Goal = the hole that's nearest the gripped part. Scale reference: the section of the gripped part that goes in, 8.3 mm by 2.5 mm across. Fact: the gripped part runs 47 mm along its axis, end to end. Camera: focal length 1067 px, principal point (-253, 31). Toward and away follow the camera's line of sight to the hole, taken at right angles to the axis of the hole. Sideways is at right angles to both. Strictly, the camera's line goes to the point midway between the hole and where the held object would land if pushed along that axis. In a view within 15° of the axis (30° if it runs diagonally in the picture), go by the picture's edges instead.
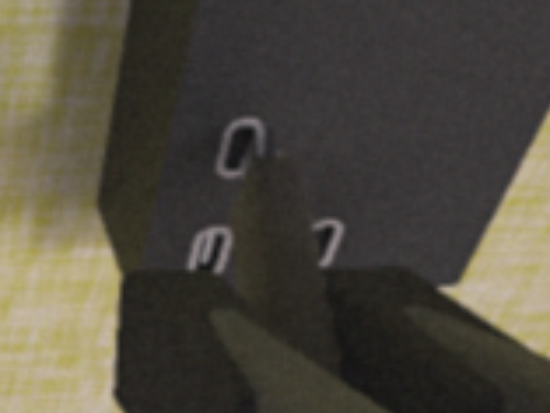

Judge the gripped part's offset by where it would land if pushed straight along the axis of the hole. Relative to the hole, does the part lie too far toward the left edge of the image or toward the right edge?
It lies too far toward the right edge.
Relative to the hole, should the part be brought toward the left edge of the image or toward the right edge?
It should be brought toward the left edge.
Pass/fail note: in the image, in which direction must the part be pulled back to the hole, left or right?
Left
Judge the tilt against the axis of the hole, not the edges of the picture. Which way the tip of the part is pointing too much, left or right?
It points too much to the right.
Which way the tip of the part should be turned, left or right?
It should be turned to the left.
